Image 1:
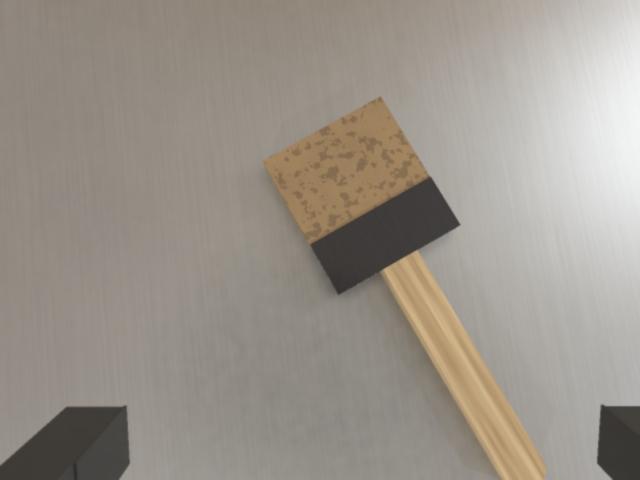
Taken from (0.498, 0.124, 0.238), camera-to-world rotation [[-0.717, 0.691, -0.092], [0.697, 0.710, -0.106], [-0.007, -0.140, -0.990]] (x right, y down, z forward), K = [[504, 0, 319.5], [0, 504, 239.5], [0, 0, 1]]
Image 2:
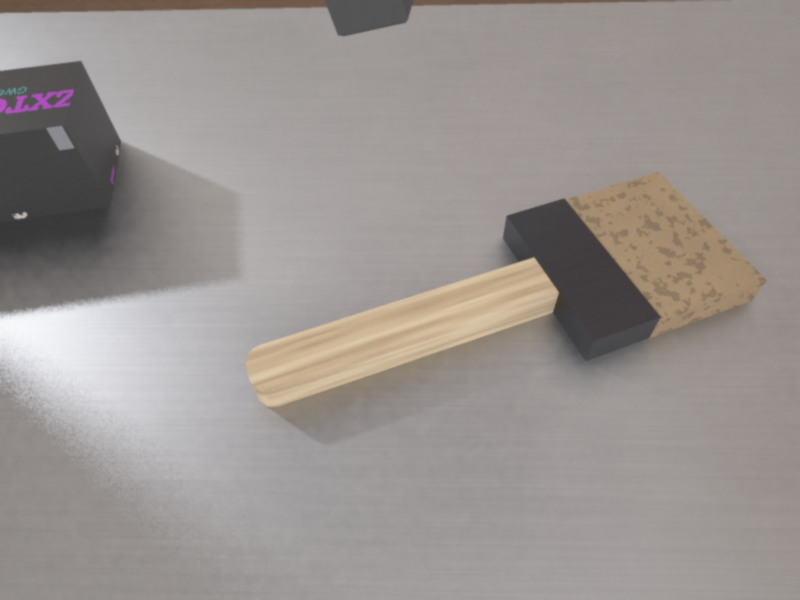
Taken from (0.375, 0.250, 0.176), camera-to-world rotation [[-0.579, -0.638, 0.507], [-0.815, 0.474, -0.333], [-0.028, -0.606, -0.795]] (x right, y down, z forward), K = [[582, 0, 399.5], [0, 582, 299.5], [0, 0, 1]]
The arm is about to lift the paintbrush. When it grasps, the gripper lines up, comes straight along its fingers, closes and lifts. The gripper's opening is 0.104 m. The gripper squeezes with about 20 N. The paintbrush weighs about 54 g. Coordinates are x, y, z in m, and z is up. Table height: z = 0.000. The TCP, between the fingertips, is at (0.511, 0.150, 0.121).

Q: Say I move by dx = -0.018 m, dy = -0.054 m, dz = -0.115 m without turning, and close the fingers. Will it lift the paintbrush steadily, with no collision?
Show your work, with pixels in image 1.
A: Open fingertips: (176, 259) and (401, 258)
Their height above the table: 0.006 m
Way in: a finger hits the paintbrush at (404, 276).
Answer: No.
